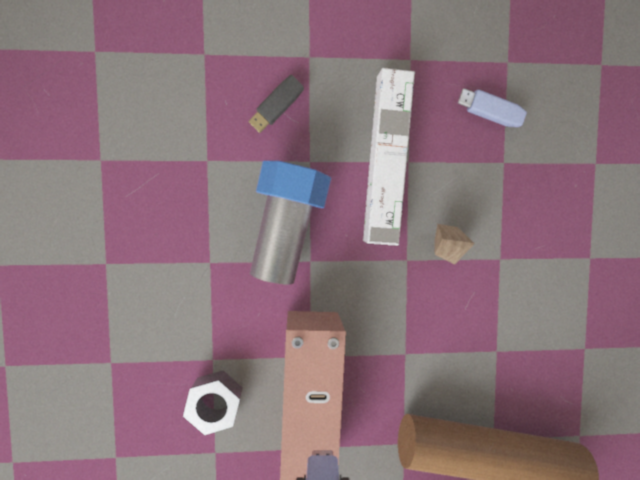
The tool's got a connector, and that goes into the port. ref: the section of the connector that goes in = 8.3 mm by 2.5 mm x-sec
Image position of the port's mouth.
(317,397)

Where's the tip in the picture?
(322,452)

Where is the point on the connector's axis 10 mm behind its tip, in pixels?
(322,468)

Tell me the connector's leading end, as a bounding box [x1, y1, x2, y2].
[311, 449, 333, 456]

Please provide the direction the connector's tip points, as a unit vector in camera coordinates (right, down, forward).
[0.00, 0.00, 1.00]

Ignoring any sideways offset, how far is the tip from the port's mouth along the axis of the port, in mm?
35.8 mm

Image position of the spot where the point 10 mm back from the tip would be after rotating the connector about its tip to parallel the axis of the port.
(324,471)

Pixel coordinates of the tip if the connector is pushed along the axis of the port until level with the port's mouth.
(317,404)

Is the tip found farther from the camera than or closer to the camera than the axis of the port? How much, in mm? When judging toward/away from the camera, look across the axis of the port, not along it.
3.4 mm farther

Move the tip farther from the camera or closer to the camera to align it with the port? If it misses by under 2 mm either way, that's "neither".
Closer

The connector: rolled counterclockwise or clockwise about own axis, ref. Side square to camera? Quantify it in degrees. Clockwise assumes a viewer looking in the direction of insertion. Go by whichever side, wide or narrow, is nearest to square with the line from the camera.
0.0 degrees

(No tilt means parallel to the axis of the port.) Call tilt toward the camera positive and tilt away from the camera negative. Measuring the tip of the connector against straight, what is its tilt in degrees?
-5.3°

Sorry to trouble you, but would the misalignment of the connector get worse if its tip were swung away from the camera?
Yes
